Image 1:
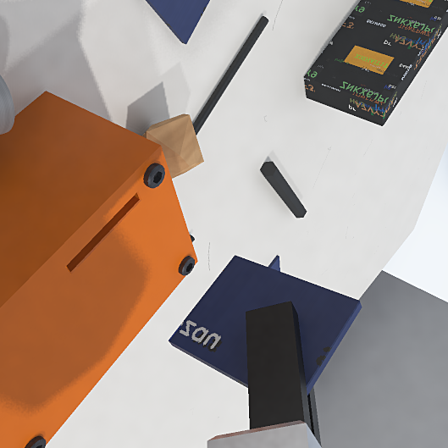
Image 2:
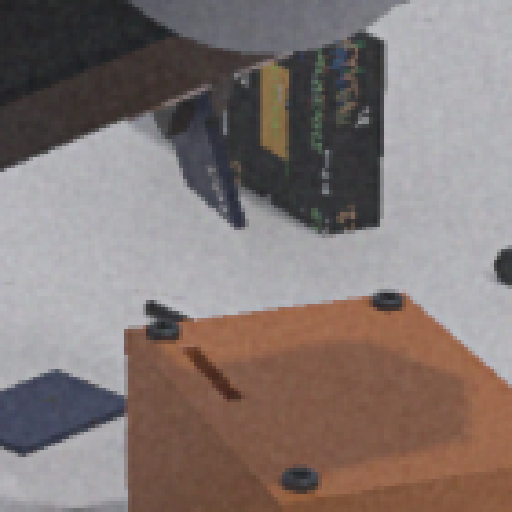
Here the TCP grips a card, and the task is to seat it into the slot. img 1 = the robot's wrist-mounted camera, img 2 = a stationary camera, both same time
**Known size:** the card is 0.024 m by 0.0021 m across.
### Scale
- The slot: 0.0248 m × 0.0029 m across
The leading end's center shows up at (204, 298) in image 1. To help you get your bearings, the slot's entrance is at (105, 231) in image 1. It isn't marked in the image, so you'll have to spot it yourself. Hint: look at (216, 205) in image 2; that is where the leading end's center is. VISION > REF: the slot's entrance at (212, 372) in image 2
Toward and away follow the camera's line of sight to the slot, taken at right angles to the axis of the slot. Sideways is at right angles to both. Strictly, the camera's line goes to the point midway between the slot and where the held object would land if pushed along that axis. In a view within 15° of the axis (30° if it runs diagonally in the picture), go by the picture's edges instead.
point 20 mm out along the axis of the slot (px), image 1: (169, 269)
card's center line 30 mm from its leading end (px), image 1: (320, 351)
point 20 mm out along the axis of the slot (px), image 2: (212, 264)
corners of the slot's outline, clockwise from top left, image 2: (180, 347), (195, 345), (245, 398), (229, 400)
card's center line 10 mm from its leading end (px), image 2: (200, 153)
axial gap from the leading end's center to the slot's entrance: 31 mm
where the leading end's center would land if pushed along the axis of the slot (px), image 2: (215, 375)
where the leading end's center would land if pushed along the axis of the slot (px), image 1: (101, 236)

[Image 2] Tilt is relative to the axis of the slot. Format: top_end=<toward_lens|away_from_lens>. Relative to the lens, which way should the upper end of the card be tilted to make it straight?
top_end=away_from_lens

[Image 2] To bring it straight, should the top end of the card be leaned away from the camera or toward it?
Lean it 6 degrees away from the camera.

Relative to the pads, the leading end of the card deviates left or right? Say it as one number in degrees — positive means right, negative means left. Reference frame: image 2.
0

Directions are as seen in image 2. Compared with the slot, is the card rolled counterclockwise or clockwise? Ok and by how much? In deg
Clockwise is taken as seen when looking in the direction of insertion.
counterclockwise, 1°

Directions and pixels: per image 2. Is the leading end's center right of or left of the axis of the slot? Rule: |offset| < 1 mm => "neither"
neither

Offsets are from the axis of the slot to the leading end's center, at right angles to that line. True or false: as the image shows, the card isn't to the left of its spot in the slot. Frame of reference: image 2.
True

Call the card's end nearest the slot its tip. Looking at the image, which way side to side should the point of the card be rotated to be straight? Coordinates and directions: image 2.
Left

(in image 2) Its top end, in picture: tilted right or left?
left

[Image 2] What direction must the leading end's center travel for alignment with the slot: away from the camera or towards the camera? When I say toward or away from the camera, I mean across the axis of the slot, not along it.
away

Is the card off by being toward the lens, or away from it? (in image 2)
Toward the lens, 2 mm.
